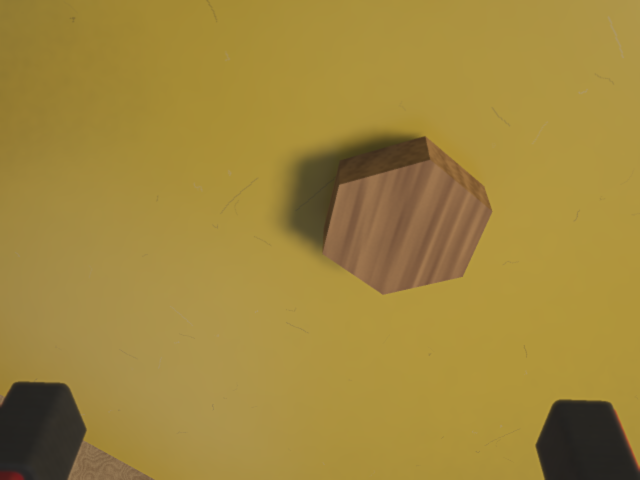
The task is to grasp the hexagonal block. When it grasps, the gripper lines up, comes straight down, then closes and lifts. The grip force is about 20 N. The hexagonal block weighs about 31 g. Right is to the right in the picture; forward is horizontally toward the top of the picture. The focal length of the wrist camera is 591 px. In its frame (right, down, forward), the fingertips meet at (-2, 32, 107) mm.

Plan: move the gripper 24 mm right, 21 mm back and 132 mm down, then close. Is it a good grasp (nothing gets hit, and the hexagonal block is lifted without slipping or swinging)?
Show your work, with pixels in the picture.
Open fingertips: (280, 146) and (504, 151)
Their height above the table: 5 mm
Way in: clear.
The fingers overlap it by 12 mm from their tips.
They meet a corner or a slope.
That's too steep for friction to hold.
Answer: No.
